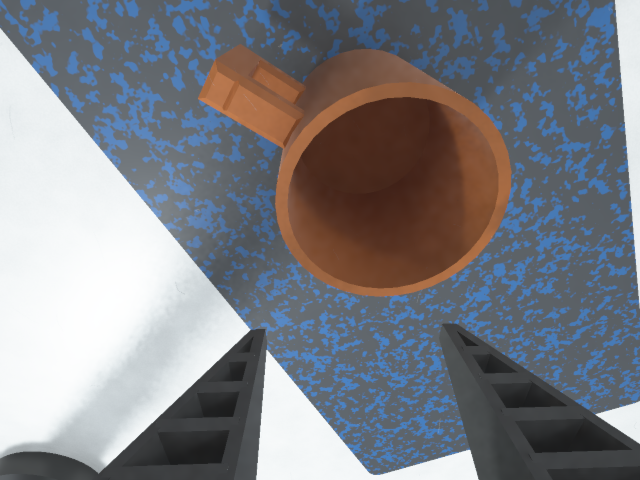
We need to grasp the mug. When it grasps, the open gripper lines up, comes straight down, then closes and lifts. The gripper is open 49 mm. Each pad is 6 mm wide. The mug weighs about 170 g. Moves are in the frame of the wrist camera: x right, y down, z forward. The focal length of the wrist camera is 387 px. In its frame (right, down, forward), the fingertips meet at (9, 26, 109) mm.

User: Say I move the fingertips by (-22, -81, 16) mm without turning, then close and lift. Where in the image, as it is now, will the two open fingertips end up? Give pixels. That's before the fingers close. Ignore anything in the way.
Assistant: (205, 73) and (357, 69)

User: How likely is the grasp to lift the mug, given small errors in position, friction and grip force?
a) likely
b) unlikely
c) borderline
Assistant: b
